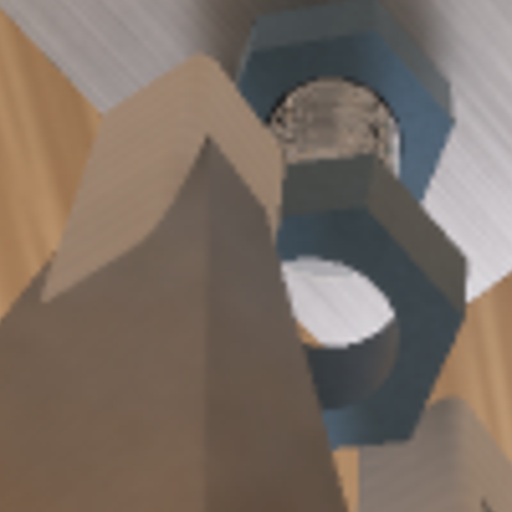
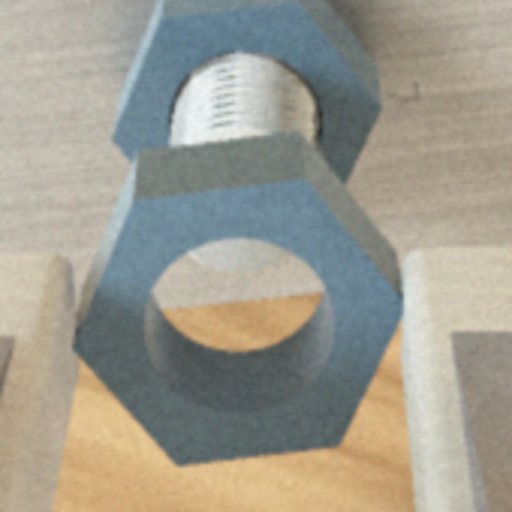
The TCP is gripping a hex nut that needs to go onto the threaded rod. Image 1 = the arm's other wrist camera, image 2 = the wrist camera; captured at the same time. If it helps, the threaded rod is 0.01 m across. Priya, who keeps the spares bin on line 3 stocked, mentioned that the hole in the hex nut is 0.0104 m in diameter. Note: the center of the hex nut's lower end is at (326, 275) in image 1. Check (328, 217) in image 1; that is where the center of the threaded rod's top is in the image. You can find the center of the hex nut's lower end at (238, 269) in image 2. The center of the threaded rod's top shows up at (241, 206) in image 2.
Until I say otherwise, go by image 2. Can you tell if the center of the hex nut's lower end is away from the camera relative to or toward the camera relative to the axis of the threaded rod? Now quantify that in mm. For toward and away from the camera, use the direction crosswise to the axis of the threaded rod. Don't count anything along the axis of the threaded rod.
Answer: 0.0 mm
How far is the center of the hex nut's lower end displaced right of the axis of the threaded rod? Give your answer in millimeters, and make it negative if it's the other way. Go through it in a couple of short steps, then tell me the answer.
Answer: Leading end at (238, 269), threaded rod at (241, 206)
Gap along the axis ≈ 9.1 mm
Pushed straight on, it lands at (241, 206)
Its miss has a component of 0.0 px left
Scale that way ≈ 16.14 px/mm
Offset = 0.0 / 16.14 = 0.0 mm
Final answer: 0.0
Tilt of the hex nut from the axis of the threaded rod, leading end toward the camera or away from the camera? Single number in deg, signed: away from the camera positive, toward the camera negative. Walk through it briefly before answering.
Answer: If it were straight, the hex nut would be seen about 26° from end-on
It's seen about 22° from end-on
Its tail end leans 26 - 22 = 4° toward the camera, so its leading end points away from the camera
Final answer: 4
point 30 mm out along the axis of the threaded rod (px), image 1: (317, 440)
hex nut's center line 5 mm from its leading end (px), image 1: (318, 310)
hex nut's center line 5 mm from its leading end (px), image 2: (238, 302)
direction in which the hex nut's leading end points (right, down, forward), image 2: [-0.03, -0.44, 0.90]
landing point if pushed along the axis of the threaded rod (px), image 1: (328, 217)
